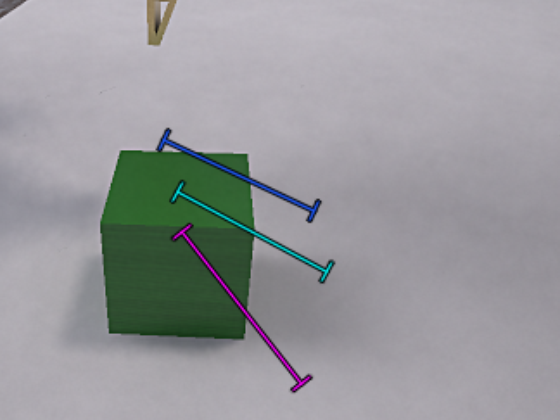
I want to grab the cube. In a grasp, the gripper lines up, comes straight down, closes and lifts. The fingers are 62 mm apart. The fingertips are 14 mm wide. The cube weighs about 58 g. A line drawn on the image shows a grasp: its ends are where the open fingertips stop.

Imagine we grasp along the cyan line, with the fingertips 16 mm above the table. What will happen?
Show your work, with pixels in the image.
Open fingertips: (177, 191) and (326, 271)
Way in: clear.
The fingers overlap it by 24 mm from their tips.
They meet a corner or a slope.
That's too steep for friction to hold.
Answer: It slips out of the fingers as they lift.
